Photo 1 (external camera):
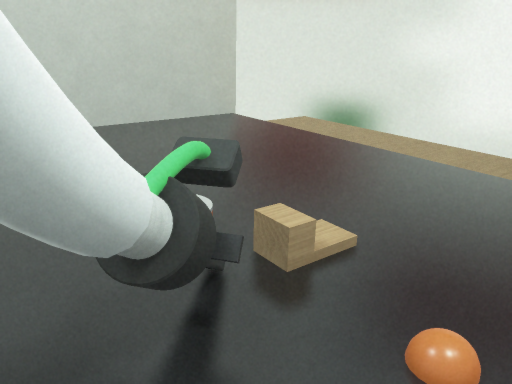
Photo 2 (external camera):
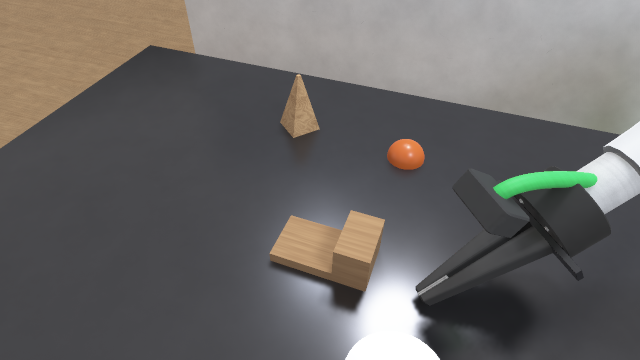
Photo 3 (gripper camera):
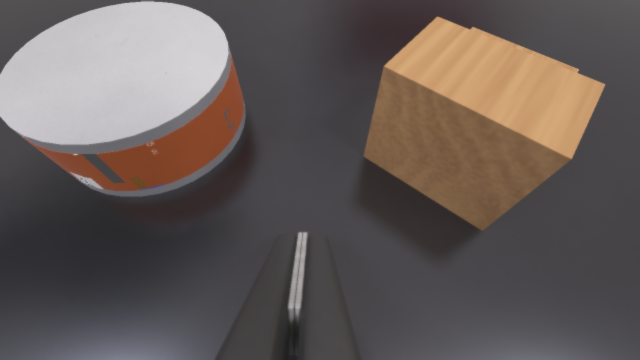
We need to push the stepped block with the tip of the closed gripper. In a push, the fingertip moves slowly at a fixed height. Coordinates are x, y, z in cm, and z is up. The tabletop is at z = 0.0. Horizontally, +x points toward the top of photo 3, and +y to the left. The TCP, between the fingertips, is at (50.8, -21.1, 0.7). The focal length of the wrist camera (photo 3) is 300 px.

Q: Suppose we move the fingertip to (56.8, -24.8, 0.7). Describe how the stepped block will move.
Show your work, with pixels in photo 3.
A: The push goes from (302, 252) to (386, 124).
In photo 3, it goes mostly up.
The center of mass is at (472, 112). Projected to the push's height, it's at (461, 130).
The push's line passes left of the center of mass.
Pushing up, left of the center of mass, turns it clockwise.
Answer: It slides, and turns clockwise by about 20° (seen from above).

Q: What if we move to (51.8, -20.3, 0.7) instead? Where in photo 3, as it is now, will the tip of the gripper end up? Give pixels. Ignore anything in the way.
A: (282, 224)
